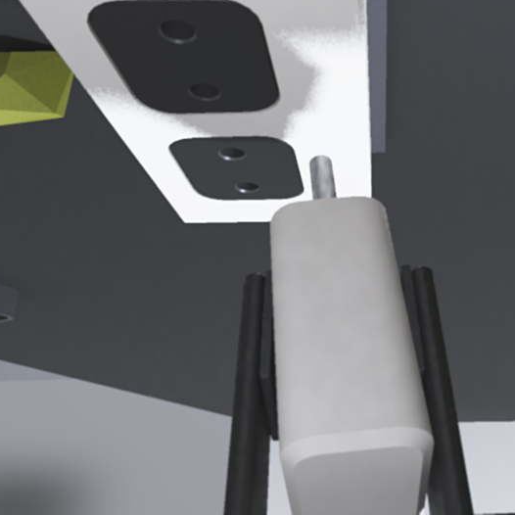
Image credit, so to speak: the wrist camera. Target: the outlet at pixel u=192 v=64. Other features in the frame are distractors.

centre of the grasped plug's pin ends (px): (322,198)
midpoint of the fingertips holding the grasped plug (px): (339,303)
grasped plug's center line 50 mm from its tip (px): (351,437)
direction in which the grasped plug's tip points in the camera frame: [-0.09, -0.71, 0.70]
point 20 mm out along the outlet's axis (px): (182,164)
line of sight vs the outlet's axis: 57.1 degrees
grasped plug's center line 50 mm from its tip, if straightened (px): (319,471)
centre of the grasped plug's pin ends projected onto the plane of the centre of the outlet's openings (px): (324,115)
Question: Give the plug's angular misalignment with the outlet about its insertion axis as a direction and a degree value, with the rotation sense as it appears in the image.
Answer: clockwise 2.5 deg
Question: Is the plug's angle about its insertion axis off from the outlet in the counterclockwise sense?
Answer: No.
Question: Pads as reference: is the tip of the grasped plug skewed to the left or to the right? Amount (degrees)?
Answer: left, 3.8 degrees
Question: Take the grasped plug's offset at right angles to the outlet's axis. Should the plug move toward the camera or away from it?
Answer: toward
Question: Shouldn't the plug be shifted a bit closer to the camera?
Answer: Yes
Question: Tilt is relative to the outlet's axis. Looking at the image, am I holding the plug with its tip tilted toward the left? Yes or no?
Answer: Yes
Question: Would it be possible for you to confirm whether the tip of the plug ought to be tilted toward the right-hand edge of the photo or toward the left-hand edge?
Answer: It ought to be tilted toward the right-hand edge.
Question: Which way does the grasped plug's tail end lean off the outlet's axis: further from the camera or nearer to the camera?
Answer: nearer
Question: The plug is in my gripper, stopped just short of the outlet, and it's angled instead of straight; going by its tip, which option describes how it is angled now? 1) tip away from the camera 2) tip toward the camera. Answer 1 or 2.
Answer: 1
